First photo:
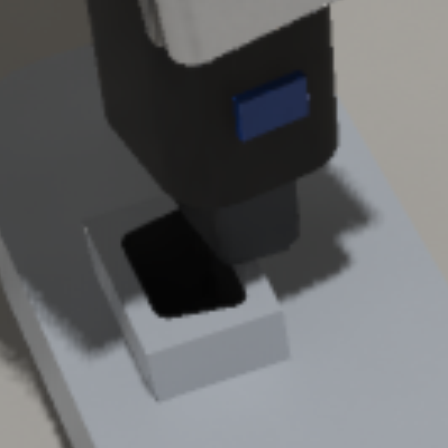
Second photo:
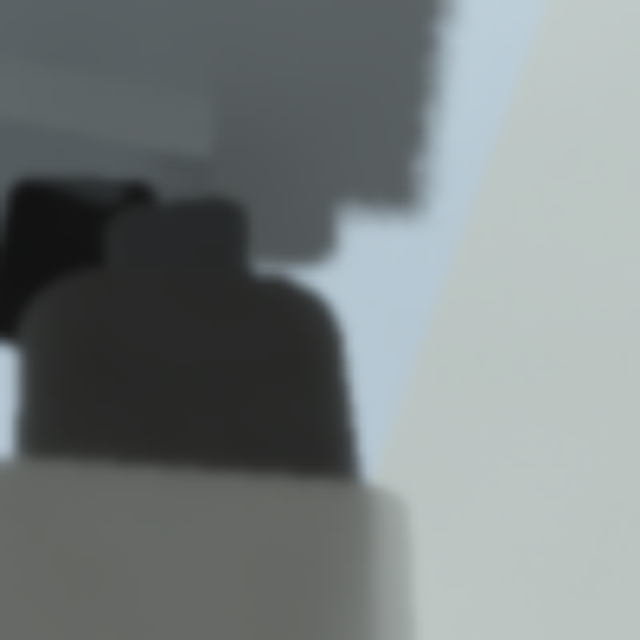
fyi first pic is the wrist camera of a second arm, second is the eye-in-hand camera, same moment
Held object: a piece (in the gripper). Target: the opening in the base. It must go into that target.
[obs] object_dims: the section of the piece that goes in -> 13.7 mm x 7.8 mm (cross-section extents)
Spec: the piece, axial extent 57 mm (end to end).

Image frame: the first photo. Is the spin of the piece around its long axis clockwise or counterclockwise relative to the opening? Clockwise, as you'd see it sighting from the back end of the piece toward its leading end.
counterclockwise
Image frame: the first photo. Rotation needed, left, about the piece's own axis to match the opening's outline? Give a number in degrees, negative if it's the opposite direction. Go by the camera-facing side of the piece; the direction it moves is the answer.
+9.6
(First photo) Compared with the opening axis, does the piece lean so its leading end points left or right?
left
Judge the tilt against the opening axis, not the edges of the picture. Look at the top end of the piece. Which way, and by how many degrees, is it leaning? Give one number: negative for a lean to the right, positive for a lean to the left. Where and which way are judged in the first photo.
-2.5°
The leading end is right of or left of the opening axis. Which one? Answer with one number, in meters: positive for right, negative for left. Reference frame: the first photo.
+0.0054
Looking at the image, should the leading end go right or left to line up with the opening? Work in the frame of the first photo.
left
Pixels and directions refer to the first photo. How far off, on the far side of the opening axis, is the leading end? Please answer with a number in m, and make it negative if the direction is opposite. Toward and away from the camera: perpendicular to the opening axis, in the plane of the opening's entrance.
+0.0031
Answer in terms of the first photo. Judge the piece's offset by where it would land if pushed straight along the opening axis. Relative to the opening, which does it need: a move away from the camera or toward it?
toward
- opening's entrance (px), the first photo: [180, 264]
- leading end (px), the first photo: [232, 224]
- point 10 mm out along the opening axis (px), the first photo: [165, 186]
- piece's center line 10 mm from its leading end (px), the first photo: [223, 144]
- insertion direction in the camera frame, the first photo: [0.02, 0.59, 0.81]
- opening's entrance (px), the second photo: [64, 271]
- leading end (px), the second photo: [170, 274]
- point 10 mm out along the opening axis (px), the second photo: [55, 379]
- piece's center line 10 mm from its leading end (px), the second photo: [175, 386]
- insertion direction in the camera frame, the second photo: [-0.04, -0.62, 0.78]
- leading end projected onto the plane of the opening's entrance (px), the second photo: [171, 264]
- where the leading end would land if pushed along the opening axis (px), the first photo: [234, 232]
